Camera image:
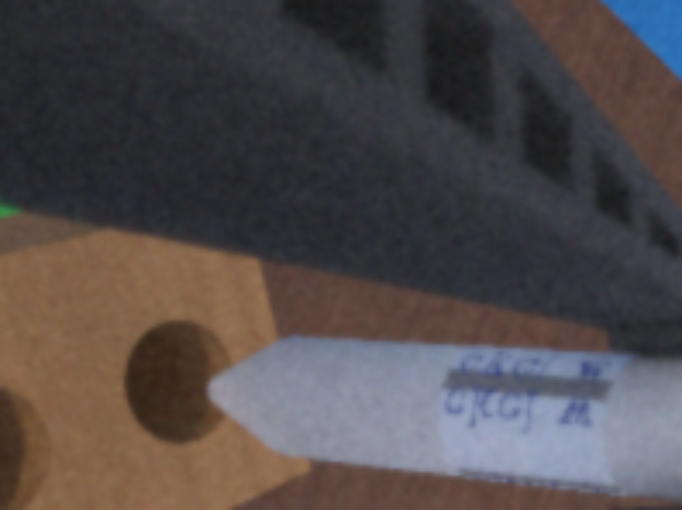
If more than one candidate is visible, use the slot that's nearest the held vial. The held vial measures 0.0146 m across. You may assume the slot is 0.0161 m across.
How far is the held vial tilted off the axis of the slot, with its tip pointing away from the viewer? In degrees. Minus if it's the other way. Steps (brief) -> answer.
If it were straight, the held vial would be seen about 38° from end-on
It's seen about 41° from end-on
Its tail end leans 41 - 38 = 3° away from the viewer, so its tip points toward the viewer
Answer: -3
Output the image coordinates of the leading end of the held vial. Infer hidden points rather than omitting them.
(219, 390)
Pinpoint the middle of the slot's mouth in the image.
(181, 382)
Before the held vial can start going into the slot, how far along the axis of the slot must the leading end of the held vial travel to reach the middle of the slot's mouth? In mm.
7.2 mm
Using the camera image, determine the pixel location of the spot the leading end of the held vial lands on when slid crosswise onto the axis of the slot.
(218, 385)
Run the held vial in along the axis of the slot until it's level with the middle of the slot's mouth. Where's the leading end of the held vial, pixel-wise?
(182, 386)
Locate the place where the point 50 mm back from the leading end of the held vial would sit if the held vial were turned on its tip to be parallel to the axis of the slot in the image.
(534, 419)
